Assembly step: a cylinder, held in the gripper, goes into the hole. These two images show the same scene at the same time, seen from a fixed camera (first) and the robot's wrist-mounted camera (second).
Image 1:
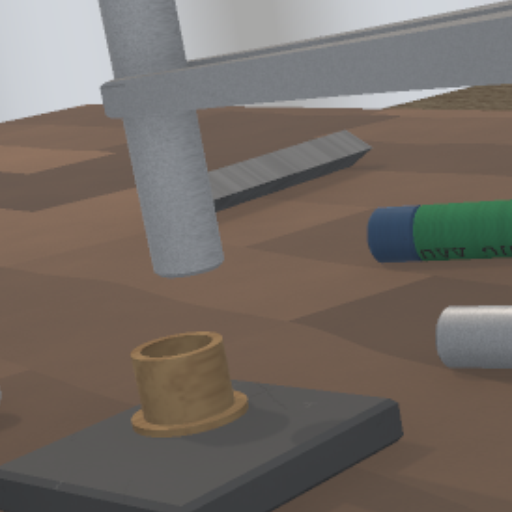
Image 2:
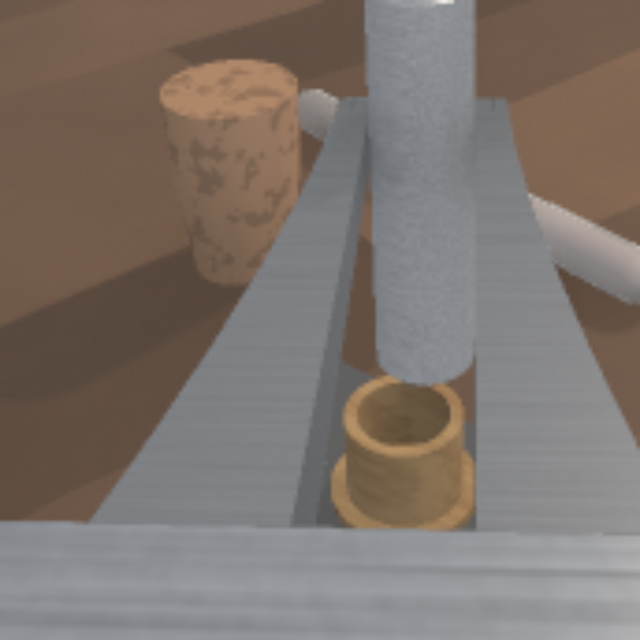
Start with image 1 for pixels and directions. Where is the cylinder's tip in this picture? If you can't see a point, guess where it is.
(190, 269)

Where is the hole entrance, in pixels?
(176, 345)

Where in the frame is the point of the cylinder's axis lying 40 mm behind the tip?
(138, 8)

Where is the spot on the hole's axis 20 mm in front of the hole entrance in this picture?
(151, 221)

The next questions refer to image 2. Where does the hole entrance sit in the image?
(403, 413)

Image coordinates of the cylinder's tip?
(425, 357)

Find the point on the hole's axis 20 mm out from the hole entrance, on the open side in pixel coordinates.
(400, 273)

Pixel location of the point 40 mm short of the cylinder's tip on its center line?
(420, 34)

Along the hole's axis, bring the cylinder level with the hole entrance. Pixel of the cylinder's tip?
(426, 435)

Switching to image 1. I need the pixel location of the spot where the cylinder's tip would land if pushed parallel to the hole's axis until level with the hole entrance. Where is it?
(203, 337)

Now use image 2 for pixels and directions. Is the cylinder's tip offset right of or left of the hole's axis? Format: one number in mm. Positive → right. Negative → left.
2.7

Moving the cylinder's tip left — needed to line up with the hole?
Yes

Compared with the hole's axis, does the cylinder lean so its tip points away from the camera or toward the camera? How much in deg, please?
0.0 degrees

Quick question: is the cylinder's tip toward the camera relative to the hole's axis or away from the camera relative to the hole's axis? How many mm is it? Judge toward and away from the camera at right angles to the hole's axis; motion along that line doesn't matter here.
Toward, 3.9 mm

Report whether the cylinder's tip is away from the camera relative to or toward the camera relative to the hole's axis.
Toward

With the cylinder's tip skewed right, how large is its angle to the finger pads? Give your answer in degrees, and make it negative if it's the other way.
0.0

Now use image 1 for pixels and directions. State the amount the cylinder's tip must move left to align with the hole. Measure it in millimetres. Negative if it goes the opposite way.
4.4
